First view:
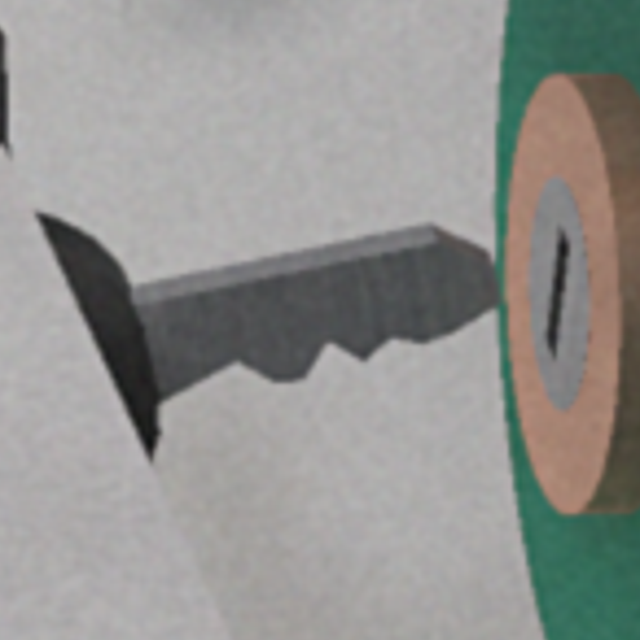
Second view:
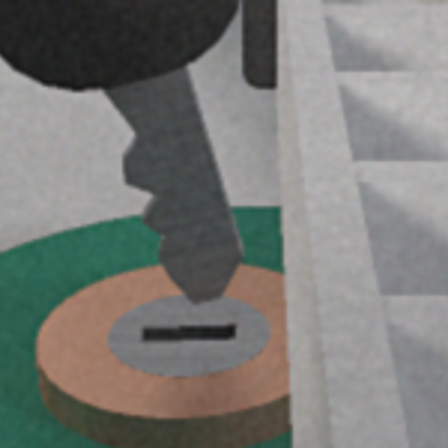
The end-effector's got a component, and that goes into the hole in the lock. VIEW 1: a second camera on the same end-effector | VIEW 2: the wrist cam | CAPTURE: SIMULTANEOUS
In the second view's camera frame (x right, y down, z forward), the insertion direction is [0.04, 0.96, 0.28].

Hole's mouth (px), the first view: (558,293)
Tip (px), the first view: (495,277)
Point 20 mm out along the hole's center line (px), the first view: (213,299)
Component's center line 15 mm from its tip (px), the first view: (237,331)
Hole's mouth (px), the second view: (189,333)
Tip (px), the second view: (207,295)
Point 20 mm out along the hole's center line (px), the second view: (177,112)
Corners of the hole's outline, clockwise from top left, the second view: (142,327), (236,325), (236,340), (140,343)
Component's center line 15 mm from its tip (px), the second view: (157,132)
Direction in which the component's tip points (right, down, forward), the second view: [0.27, 0.93, 0.26]
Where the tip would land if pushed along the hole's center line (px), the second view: (210,339)
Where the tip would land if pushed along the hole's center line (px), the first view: (565,276)

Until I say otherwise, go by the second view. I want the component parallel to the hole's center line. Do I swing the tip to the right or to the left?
Left

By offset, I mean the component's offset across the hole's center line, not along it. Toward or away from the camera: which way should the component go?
Away from the camera

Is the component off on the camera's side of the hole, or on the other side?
the camera's side

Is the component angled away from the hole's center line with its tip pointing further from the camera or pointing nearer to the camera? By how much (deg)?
1° nearer
